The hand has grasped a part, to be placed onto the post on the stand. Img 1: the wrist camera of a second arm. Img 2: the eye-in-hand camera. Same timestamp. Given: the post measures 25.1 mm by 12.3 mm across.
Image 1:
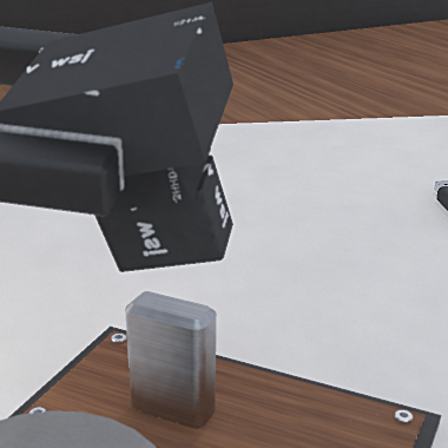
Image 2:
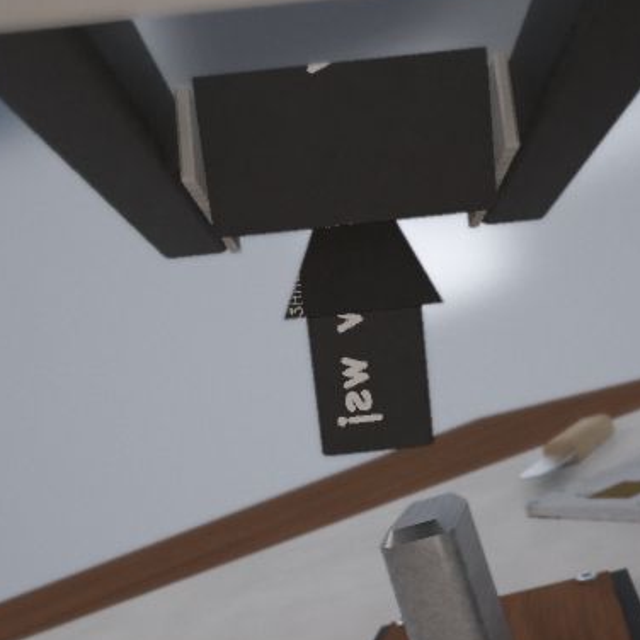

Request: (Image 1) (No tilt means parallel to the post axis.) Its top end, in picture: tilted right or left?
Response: left

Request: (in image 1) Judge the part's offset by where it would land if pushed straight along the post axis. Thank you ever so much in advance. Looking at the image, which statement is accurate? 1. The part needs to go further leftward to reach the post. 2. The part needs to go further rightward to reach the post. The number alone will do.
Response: 1

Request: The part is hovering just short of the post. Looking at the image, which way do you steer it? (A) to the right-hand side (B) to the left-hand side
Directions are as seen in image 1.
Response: B

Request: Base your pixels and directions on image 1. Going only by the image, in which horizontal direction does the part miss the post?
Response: Rightward

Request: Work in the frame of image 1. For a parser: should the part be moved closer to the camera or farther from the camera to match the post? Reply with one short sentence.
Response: It should be moved closer to the camera.

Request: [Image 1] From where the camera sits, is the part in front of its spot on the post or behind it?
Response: behind

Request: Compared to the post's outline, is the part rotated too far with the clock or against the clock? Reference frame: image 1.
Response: against

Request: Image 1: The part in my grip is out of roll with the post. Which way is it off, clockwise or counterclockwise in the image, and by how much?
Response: Counterclockwise, by 13°.

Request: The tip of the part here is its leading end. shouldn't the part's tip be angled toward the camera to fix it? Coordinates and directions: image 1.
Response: yes

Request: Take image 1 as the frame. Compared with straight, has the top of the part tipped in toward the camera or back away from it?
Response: It has tipped 8 degrees in toward the camera.
